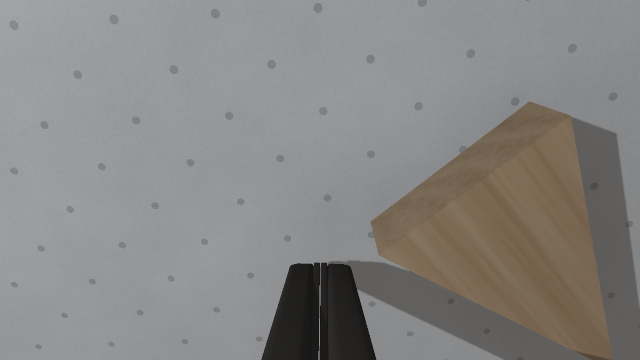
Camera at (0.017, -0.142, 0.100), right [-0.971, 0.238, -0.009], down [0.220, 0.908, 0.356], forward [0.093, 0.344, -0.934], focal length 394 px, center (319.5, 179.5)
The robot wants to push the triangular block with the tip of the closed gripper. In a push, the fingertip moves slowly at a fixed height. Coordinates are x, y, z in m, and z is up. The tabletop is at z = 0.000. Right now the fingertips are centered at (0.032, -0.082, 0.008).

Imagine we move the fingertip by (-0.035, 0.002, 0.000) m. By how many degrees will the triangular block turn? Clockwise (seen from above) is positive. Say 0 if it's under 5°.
13
